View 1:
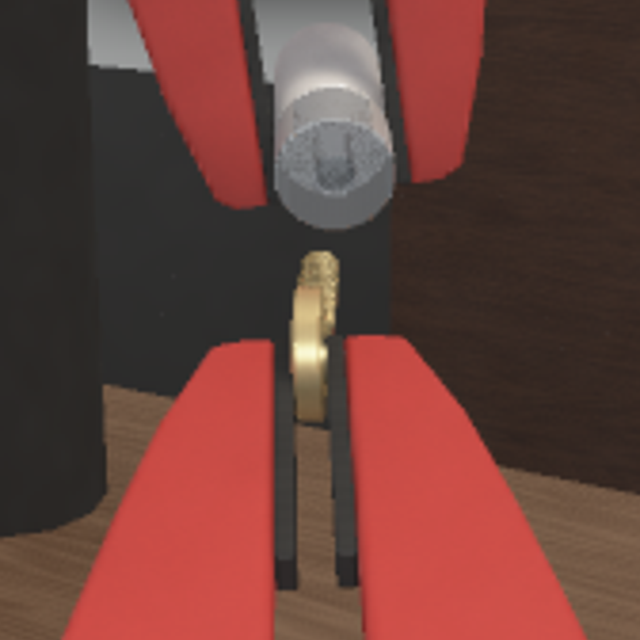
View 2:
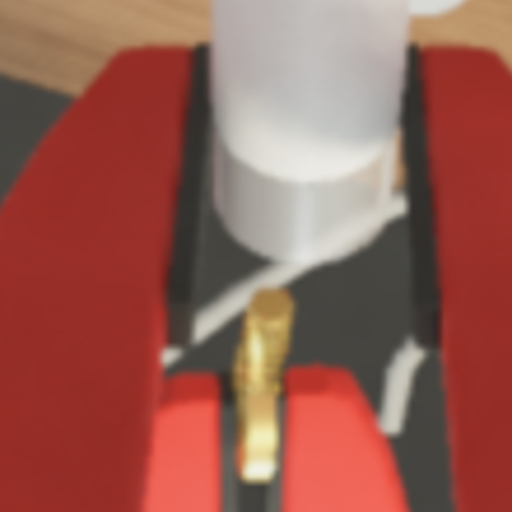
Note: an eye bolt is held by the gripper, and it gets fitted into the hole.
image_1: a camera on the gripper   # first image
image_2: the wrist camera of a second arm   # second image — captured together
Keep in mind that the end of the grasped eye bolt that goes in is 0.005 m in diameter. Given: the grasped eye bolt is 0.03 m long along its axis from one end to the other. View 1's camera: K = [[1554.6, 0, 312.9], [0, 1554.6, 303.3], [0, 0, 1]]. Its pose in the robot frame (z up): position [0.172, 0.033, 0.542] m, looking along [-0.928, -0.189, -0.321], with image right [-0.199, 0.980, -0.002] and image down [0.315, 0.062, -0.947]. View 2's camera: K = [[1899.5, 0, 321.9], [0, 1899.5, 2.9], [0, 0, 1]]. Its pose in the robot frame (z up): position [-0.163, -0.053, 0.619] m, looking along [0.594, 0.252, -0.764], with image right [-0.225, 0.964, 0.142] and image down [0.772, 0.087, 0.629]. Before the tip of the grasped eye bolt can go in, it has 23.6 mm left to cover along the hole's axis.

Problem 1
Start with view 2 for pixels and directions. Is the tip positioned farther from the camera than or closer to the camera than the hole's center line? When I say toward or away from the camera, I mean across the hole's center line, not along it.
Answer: Farther

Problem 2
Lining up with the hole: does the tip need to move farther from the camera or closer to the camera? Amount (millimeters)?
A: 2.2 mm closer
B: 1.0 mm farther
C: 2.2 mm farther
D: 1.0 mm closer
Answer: A

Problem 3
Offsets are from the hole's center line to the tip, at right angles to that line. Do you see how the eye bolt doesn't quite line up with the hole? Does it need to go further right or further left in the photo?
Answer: It needs to go further right.

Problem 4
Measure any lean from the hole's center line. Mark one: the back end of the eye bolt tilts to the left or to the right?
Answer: left
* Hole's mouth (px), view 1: [334, 176]
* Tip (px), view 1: [320, 267]
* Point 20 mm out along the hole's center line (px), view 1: [339, 236]
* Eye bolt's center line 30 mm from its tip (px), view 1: [306, 386]
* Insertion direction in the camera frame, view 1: [-0.02, -0.46, 0.89]
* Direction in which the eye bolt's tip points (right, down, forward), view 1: [0.06, -0.47, 0.88]
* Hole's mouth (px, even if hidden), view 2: [302, 191]
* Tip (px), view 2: [270, 303]
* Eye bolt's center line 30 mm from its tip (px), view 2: [248, 442]
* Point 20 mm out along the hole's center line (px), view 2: [297, 303]
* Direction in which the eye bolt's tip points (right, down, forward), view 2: [0.11, -0.67, -0.74]
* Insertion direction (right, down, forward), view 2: [0.03, -0.67, -0.74]
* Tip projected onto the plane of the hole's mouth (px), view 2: [273, 172]
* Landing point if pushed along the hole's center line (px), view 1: [316, 193]

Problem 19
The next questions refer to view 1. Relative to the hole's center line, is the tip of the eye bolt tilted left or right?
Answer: Right

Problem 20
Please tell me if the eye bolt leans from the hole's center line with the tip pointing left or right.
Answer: Right
